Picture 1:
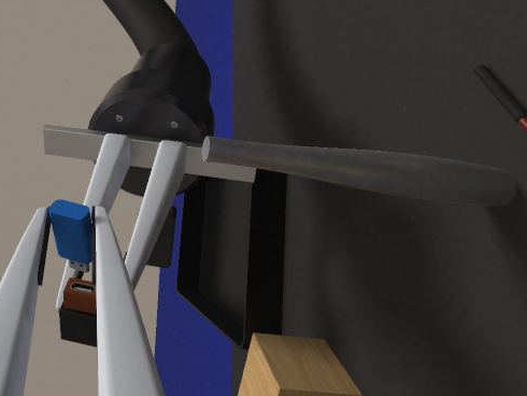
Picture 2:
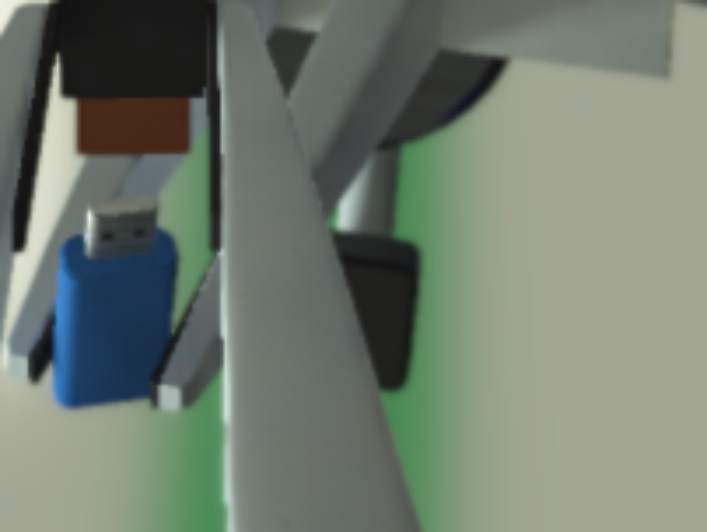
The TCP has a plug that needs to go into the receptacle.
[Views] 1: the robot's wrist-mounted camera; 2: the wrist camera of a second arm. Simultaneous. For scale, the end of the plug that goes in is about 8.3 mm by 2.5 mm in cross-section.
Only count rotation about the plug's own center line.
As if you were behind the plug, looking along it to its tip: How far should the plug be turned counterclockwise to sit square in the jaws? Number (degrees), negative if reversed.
28
